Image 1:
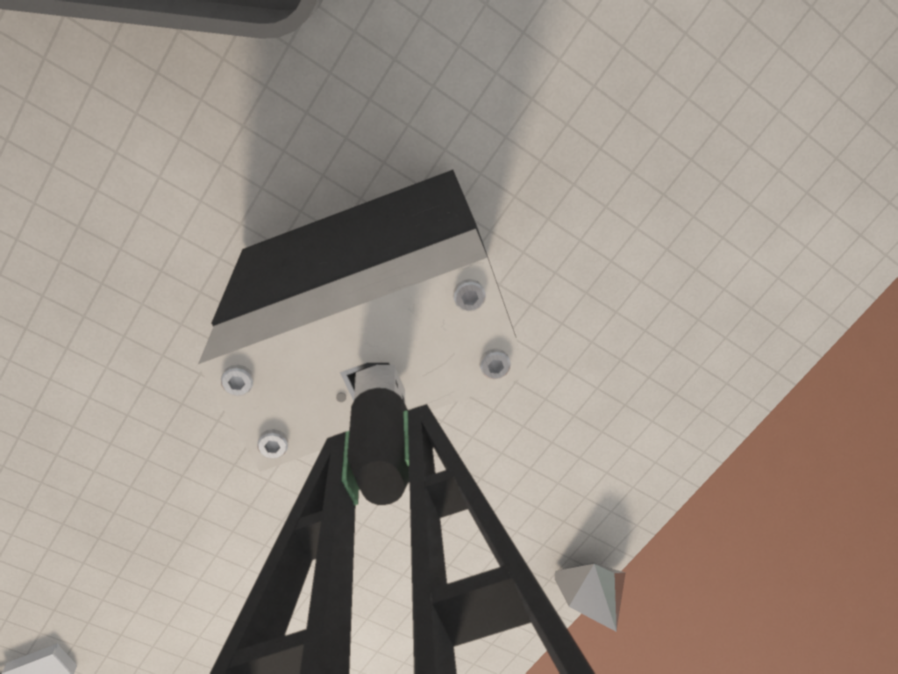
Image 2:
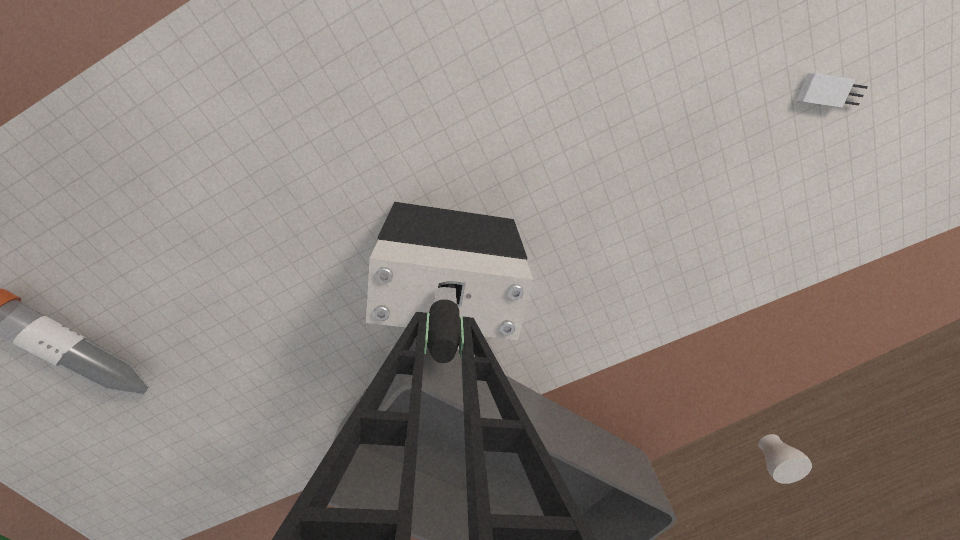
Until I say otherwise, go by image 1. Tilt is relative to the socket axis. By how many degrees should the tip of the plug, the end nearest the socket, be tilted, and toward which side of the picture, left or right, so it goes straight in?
2° to the left
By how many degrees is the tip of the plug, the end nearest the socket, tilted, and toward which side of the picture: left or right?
2° to the right
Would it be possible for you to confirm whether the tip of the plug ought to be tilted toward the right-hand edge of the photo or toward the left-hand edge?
It ought to be tilted toward the left-hand edge.
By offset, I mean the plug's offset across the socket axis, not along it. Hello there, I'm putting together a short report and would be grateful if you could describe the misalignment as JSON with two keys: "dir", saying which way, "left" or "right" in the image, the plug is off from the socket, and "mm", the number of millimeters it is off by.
{"dir": "right", "mm": 2}
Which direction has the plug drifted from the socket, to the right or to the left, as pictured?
It has drifted to the right.
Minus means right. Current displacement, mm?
-2 mm
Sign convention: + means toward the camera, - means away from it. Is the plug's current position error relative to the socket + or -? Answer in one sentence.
The error is +.
